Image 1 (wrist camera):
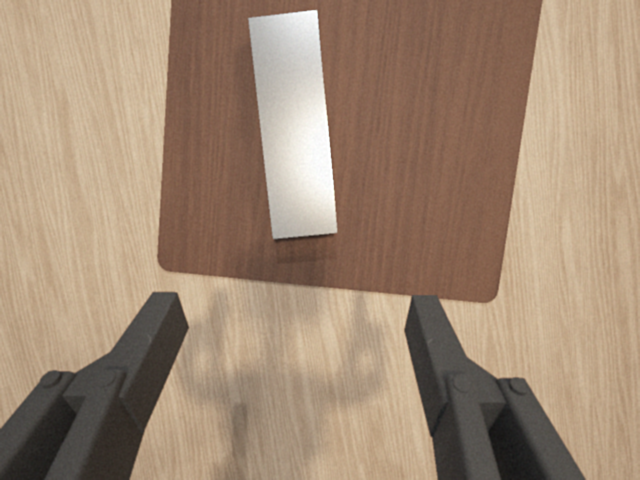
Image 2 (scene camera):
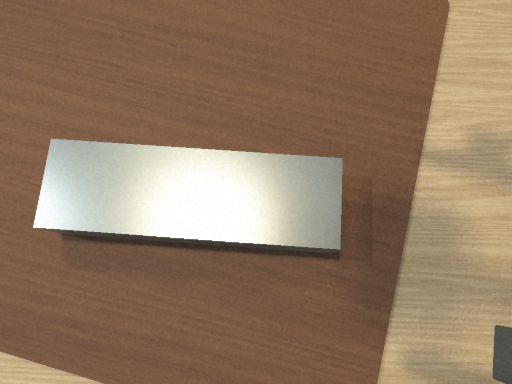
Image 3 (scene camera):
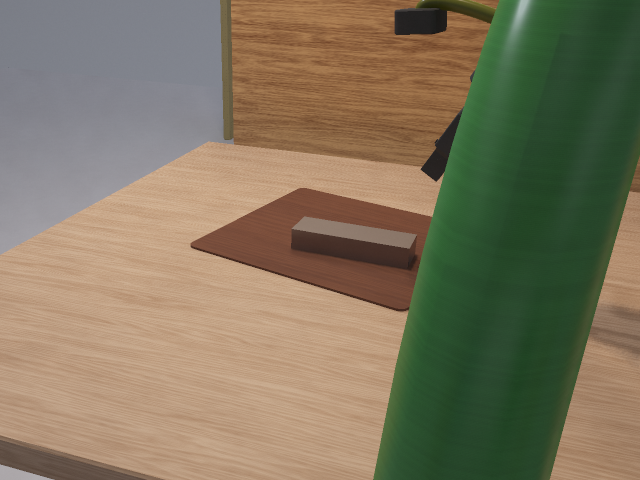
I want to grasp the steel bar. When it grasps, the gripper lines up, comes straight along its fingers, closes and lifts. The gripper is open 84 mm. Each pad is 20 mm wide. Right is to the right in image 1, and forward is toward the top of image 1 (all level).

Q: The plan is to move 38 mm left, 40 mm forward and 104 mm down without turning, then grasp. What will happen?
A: A finger hits the steel bar on the way in.
